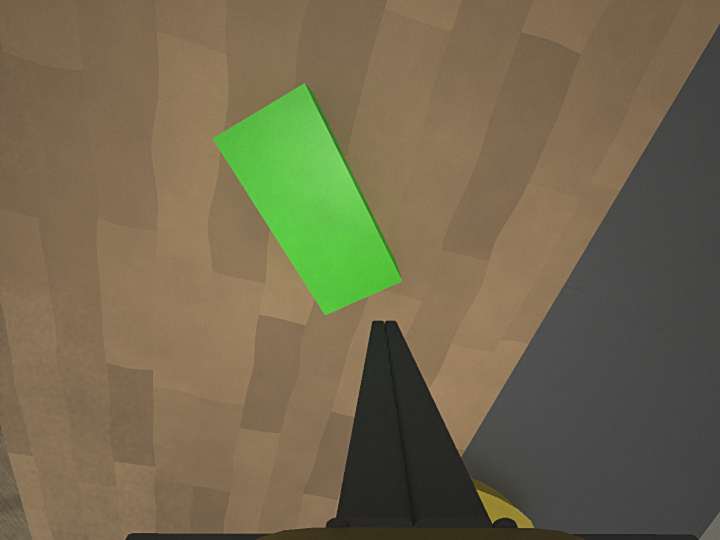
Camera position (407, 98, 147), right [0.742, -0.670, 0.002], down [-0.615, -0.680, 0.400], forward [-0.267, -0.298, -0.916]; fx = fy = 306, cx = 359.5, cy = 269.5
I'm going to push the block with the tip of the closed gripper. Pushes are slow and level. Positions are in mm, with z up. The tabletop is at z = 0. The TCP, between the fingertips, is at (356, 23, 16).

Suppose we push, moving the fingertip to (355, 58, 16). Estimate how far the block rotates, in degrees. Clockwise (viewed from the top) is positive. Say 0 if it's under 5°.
10

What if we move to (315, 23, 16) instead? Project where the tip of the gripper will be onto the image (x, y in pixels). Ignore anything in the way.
(326, 371)

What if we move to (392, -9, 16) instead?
(478, 328)
